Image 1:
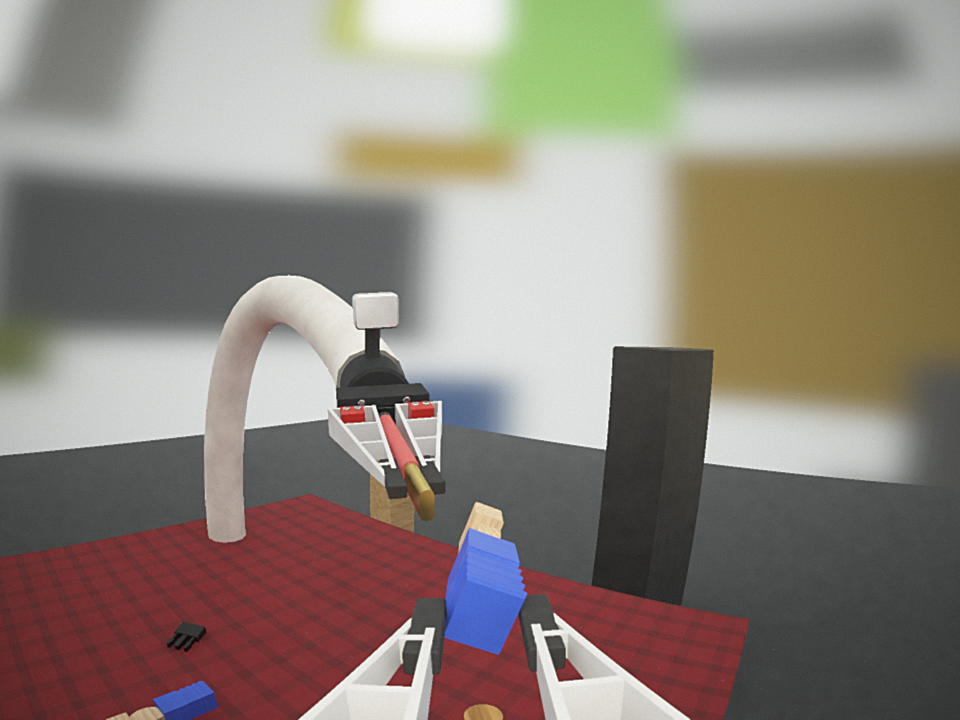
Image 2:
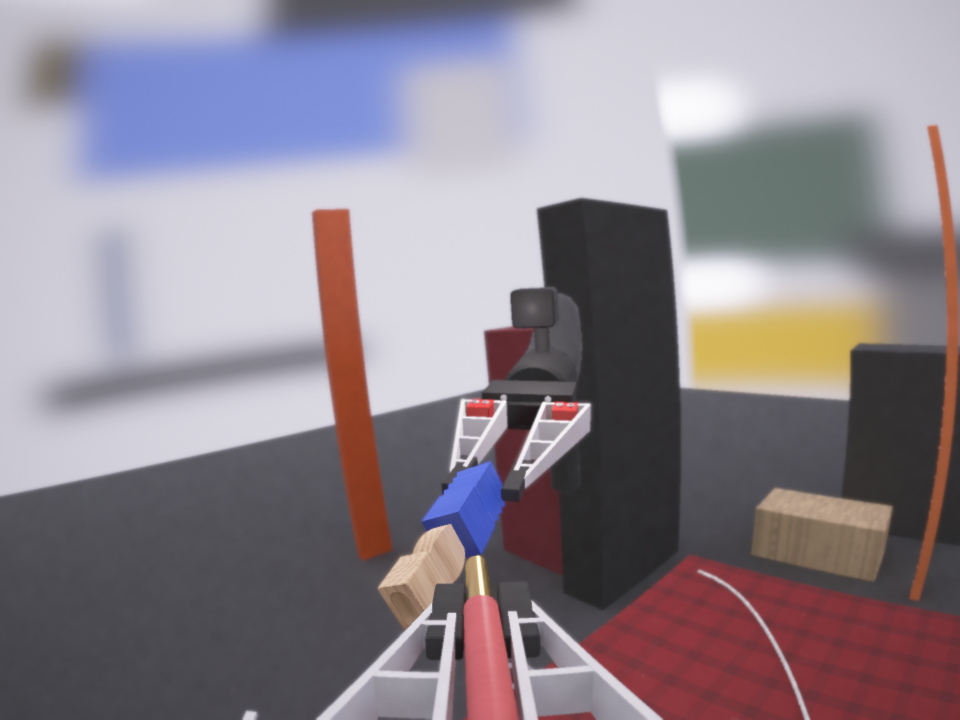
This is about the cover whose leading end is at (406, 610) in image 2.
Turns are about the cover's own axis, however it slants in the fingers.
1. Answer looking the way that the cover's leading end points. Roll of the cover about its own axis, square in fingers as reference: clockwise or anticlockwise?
clockwise

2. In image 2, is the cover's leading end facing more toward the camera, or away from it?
toward
